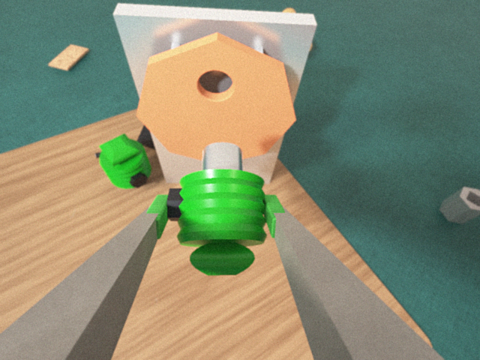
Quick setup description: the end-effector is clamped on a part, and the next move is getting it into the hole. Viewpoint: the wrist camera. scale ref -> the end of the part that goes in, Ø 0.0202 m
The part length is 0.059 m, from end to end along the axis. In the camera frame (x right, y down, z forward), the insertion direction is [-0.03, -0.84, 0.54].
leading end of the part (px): (222,151)
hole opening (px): (215,86)
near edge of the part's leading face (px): (223,142)
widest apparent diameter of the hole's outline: 36 px
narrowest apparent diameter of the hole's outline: 29 px
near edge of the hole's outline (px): (215,71)
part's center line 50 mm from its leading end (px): (222,253)
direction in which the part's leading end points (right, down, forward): [-0.02, -0.94, 0.33]

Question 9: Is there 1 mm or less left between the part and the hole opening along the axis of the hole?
no
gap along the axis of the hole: 48.2 mm
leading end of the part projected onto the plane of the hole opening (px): (223,88)

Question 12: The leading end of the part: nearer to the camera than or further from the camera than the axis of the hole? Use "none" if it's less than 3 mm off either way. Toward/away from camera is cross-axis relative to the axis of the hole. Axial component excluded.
none

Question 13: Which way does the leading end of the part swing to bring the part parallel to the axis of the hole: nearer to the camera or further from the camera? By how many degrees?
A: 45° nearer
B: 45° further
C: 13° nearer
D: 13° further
D

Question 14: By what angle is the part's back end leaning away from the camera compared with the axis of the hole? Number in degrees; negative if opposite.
13
